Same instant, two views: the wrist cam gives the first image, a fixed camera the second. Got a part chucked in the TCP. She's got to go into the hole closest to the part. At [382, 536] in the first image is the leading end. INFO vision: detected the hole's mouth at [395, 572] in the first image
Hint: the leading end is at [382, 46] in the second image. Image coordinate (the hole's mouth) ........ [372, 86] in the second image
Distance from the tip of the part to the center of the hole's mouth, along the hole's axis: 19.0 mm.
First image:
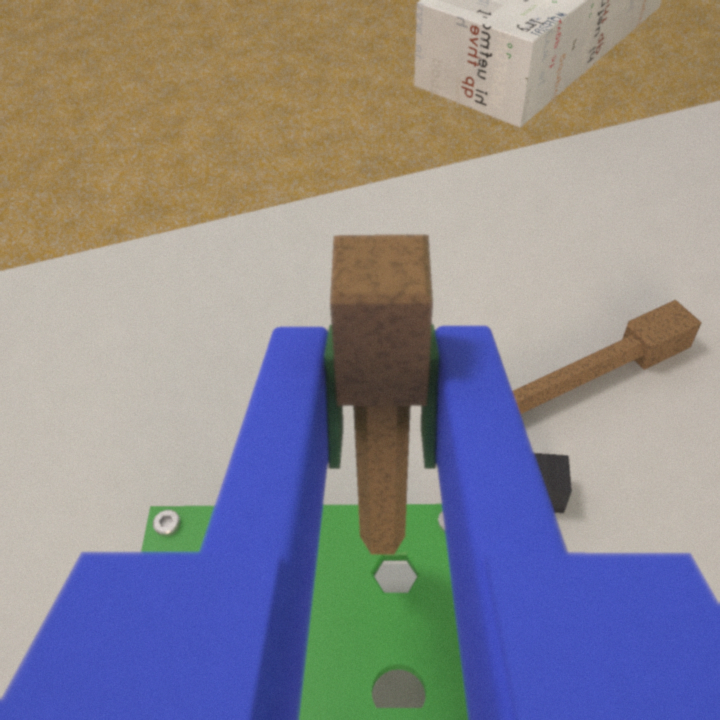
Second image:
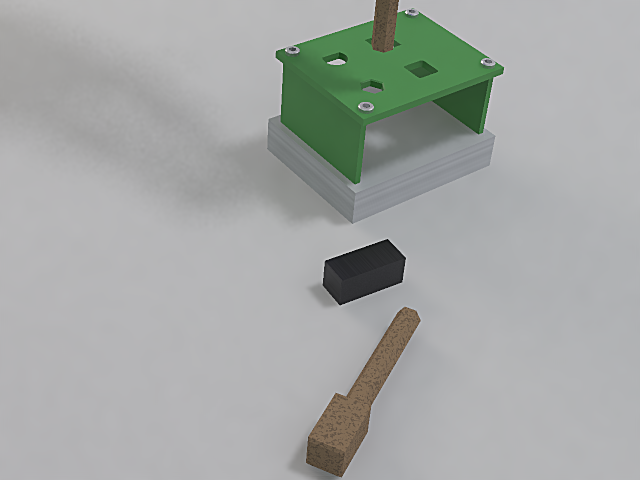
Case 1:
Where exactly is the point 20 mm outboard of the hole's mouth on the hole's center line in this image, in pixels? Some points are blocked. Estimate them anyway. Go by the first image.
[396, 533]
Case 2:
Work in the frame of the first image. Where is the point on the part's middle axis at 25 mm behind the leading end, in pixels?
[382, 477]
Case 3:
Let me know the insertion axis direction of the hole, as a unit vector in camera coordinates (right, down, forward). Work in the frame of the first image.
[0.02, 0.65, 0.76]
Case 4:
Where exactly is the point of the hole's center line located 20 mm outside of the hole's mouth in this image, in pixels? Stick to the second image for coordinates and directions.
[376, 46]
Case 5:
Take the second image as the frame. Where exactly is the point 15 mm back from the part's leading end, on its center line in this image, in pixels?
[385, 16]
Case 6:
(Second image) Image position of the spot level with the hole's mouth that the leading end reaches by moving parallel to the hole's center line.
[377, 84]
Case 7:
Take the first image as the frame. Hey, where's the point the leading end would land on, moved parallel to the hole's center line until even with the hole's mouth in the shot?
[382, 573]
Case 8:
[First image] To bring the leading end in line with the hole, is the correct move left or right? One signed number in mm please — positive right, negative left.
3
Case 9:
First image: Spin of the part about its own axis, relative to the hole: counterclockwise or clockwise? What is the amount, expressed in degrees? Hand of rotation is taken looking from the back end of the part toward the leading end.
1 degree clockwise
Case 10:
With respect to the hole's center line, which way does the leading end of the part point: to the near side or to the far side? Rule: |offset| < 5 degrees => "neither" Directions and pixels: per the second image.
neither
